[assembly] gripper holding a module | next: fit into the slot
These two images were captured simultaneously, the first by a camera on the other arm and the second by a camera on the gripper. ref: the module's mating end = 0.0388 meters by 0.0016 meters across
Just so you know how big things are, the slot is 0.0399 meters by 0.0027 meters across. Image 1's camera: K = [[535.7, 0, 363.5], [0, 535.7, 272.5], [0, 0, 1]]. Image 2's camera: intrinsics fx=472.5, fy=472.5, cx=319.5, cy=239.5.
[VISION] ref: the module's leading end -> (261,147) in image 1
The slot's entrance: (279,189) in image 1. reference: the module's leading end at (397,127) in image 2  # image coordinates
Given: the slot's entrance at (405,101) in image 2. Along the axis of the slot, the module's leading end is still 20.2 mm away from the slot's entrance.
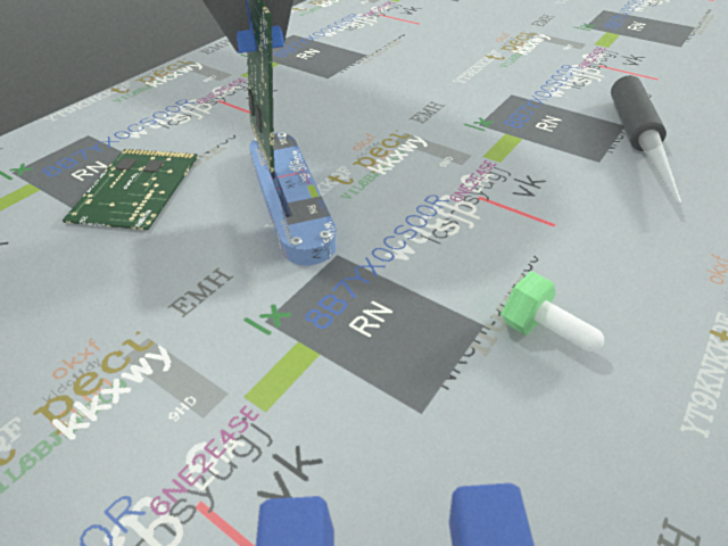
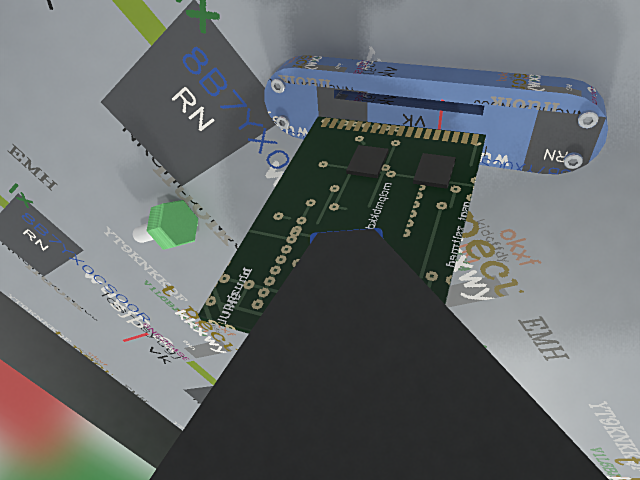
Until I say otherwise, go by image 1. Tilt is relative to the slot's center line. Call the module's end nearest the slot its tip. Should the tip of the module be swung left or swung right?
It should be swung right.
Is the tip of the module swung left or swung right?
It's swung left.
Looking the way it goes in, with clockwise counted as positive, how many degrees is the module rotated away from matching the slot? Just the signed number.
-2
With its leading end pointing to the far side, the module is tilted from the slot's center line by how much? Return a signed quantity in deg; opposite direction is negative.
0
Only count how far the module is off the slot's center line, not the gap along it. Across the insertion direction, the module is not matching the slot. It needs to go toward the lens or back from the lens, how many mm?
Toward the lens, 2.1 mm.
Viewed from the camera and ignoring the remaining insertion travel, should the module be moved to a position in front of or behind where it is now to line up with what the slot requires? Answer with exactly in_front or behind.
in_front
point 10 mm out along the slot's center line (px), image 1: (276,170)
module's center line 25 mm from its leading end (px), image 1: (259,89)
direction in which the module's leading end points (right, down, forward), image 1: [-0.10, 0.73, 0.68]
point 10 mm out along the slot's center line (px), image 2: (396,120)
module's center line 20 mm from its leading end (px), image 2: (372,186)
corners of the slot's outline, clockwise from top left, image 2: (333,89), (484,105), (482,115), (334,98)
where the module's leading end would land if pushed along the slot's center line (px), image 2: (416,87)
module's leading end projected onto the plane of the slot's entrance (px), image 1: (268,188)
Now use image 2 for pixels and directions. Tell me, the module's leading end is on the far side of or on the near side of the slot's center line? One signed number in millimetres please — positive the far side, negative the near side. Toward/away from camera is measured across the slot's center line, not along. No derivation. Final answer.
-4.8
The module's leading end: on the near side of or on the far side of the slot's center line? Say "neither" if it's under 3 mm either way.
near side
